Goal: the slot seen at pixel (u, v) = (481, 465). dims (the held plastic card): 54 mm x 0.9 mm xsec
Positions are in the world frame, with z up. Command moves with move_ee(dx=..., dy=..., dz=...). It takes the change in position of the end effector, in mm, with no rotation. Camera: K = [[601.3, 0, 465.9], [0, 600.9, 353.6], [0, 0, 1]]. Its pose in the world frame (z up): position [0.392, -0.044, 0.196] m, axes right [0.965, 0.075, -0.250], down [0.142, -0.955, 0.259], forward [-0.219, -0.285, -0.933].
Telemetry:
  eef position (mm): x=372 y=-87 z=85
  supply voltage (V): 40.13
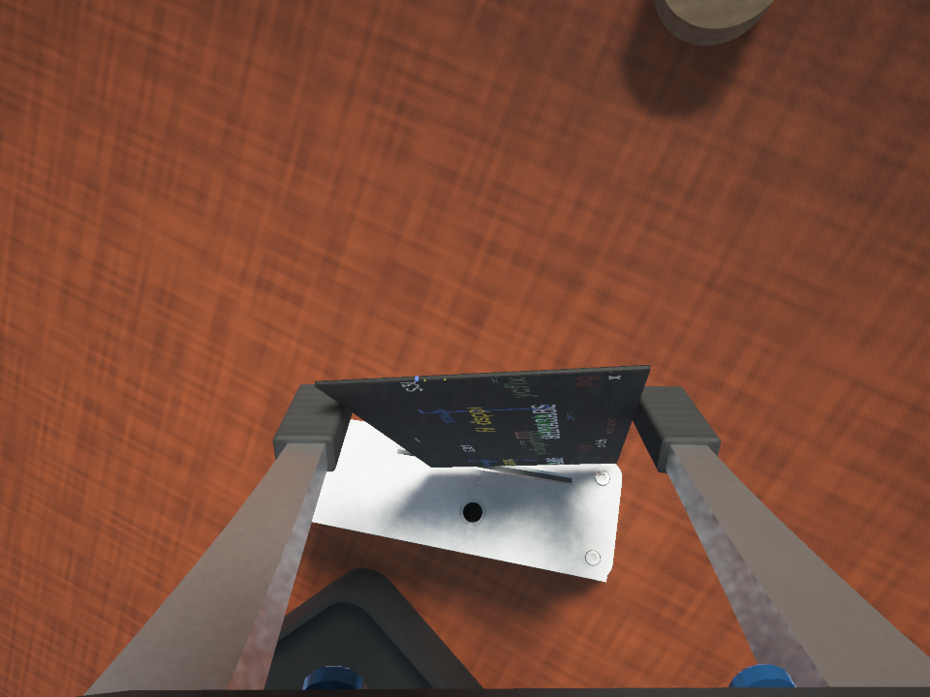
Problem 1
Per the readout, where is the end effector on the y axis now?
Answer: -87 mm
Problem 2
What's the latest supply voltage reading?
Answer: 40.13 V
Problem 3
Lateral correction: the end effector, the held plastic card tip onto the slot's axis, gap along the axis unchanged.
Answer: move_ee(dx=-13, dy=-1, dz=1)
